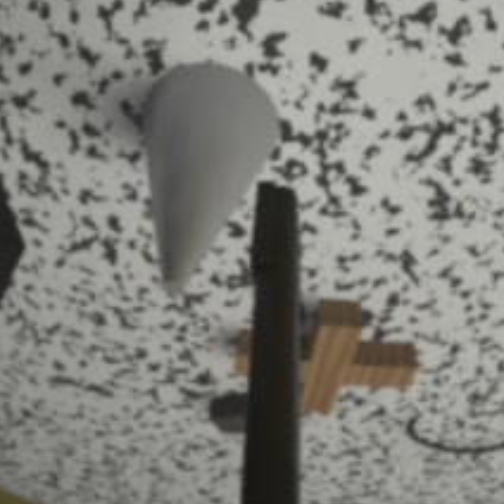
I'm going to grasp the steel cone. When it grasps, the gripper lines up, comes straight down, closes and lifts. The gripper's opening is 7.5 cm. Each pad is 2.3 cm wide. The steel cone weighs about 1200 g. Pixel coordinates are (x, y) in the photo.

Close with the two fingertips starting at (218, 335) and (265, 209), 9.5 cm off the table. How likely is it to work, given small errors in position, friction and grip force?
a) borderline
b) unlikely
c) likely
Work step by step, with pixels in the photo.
Way in: clear.
Between the pads: nothing. They close 0.5 cm to the side of it.
Answer: b
